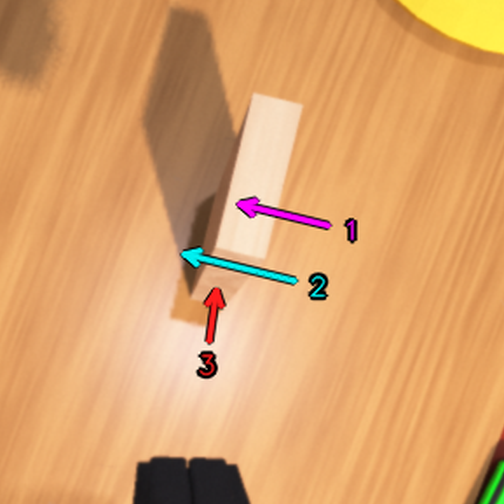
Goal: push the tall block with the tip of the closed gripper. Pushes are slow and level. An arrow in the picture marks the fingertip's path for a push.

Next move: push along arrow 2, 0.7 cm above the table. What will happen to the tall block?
It slides, and turns clockwise by about 65° (seen from above).
